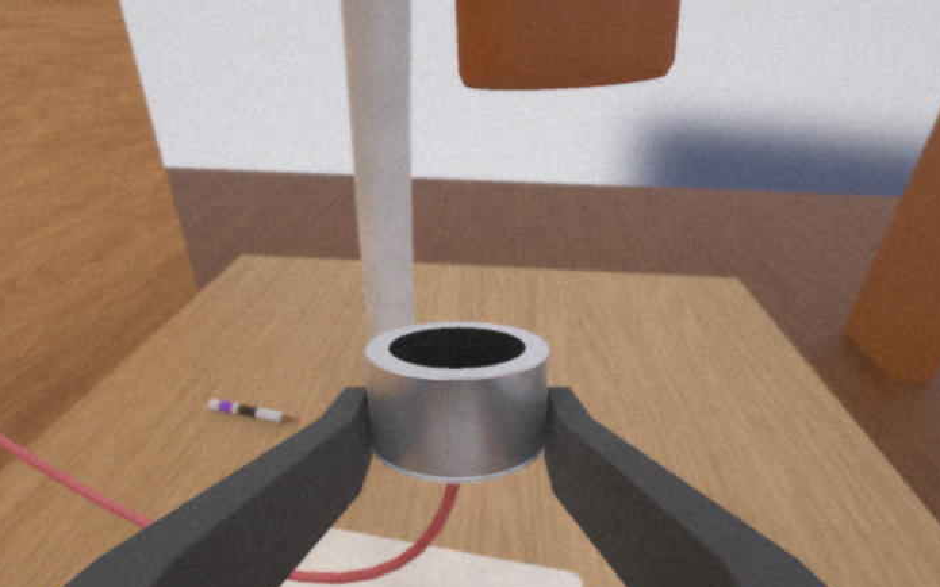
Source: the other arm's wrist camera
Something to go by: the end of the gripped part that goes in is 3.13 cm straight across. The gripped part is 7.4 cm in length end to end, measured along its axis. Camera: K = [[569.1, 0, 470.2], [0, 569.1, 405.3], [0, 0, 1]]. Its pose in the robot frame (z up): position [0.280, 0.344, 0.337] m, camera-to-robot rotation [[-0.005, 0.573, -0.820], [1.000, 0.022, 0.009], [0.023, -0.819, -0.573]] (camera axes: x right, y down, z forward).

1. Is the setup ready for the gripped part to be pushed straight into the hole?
Not yet. Tilt the gripped part's tail end 2° right, pivoting on its tip. Shift the gripped part 18.3 mm left and 29.1 mm to the far side. Then slide it straight in.
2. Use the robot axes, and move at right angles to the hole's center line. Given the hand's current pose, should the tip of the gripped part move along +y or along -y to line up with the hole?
-y
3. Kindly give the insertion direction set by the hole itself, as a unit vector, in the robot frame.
[0.20, 0.02, -0.98]
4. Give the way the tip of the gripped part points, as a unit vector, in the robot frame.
[0.18, 0.06, -0.98]
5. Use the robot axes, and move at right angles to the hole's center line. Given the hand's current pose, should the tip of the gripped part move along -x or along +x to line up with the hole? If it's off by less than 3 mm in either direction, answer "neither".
-x
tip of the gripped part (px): [563, 81]
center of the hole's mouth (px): [457, 345]
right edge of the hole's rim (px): [525, 346]
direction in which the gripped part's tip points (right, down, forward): [0.04, 0.91, 0.42]
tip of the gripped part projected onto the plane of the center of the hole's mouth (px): [545, 394]
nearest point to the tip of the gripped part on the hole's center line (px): [454, 99]
